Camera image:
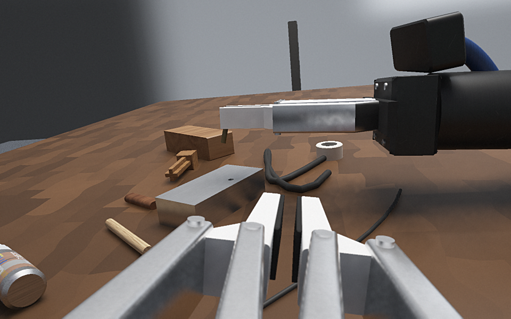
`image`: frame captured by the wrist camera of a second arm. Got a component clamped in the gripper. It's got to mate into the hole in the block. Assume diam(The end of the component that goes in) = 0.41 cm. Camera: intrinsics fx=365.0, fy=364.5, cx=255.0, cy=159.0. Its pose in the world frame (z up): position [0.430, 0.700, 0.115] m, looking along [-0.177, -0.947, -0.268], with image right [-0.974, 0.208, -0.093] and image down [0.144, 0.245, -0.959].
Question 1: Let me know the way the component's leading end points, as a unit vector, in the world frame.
[0.30, 0.18, -0.94]

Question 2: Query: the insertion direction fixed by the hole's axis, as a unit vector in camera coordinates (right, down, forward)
[0.09, 0.96, 0.27]

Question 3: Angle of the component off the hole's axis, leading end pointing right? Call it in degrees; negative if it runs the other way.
-16.3

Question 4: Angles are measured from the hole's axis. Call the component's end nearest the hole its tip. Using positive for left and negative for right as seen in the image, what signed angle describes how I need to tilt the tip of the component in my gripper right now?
-16.3°

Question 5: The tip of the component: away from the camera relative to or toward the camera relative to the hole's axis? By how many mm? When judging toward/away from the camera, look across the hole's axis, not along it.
Unclear from this view: somewhere between 3.0 mm toward and 8.0 mm away. A closer look or another angle would help.

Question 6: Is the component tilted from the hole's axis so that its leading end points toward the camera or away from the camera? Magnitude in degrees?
Hard to tell from this view: somewhere between 29.0° toward and 20.0° away. I'd look again from closer, or from another side.

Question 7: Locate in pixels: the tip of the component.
[223, 143]

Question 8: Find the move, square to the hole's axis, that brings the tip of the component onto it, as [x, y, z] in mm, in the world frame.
[-2.4, 2.5, 0.0]

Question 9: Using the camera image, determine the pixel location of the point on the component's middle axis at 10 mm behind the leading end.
[225, 130]

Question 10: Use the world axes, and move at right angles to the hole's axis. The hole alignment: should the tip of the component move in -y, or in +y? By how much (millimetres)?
Hard to tell from this view: somewhere between 6.0 mm -y and 5.0 mm +y. A closer look or another angle would help.

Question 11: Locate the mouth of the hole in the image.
[230, 179]

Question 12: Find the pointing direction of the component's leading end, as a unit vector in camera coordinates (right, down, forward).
[-0.17, 0.99, 0.03]

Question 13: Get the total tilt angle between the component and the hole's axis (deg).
20.6°
